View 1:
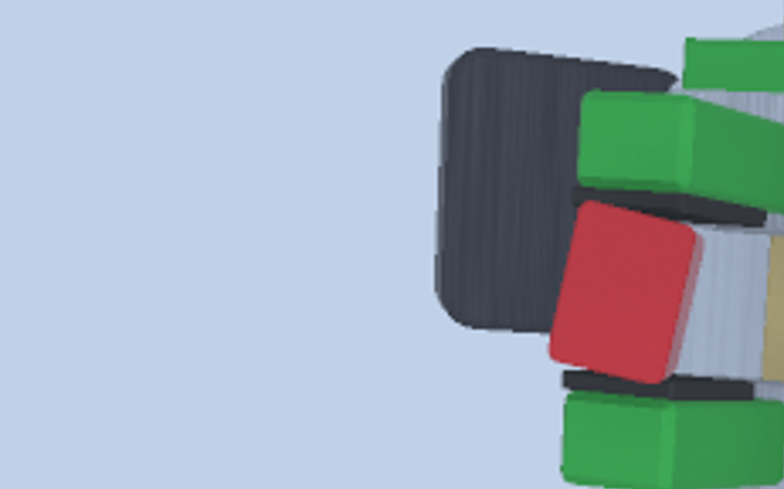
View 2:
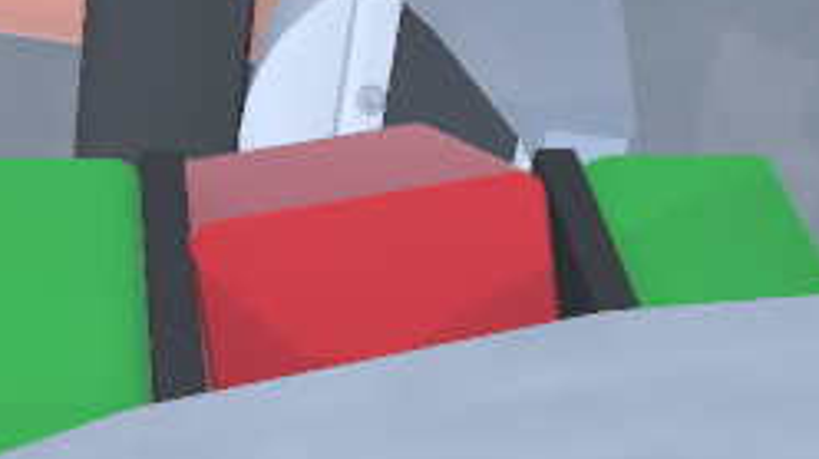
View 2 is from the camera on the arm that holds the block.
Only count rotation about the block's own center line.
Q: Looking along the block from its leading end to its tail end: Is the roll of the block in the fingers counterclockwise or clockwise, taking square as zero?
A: clockwise
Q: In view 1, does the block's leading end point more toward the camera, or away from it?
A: toward
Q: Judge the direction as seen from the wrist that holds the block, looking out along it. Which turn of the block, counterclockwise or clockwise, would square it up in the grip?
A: clockwise
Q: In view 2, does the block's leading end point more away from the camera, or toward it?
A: away
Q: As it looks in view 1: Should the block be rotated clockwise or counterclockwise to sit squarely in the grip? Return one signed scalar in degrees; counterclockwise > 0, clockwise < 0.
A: 9.1
